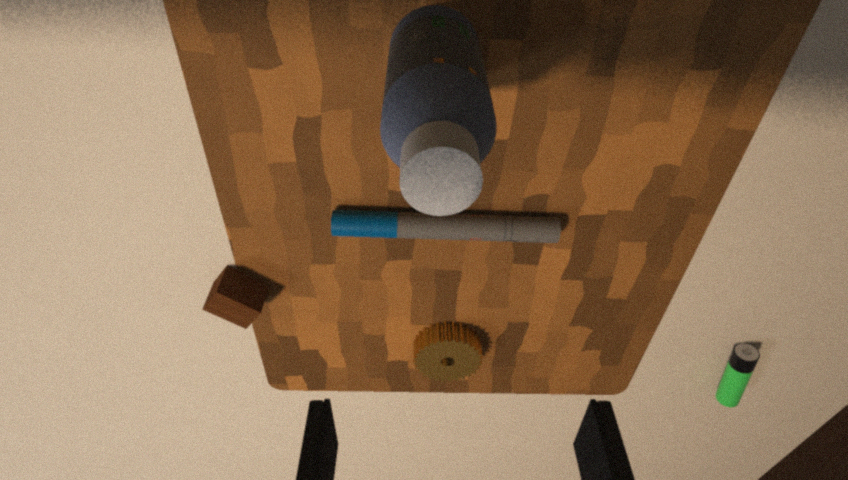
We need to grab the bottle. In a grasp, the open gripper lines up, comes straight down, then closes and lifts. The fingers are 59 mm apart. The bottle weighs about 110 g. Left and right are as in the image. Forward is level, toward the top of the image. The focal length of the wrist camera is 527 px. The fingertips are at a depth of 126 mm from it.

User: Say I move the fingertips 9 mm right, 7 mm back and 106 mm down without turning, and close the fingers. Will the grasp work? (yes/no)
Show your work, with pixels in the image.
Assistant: Open fingertips: [392, 188] and [539, 189]
Their height above the table: 89 mm
Way in: clear.
The fingers overlap it by 27 mm from their tips.
They meet a corner or a slope.
That's too steep for friction to hold.
Answer: no

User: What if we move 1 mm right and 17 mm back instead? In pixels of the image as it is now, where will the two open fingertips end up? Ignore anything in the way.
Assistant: [345, 457] and [570, 457]

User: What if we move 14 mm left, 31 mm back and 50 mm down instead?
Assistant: [320, 336] and [489, 337]
